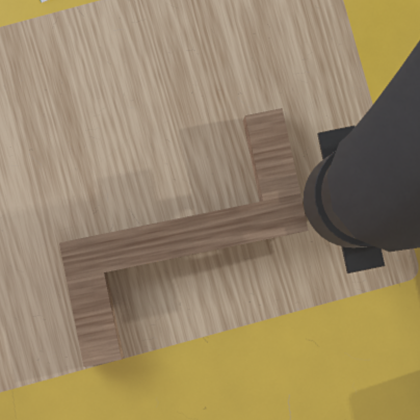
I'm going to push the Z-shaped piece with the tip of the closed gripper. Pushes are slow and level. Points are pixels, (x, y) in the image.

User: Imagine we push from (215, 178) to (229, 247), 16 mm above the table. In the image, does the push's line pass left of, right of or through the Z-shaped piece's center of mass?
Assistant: Right of it

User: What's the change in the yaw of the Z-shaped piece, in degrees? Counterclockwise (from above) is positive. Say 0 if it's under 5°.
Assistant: -20
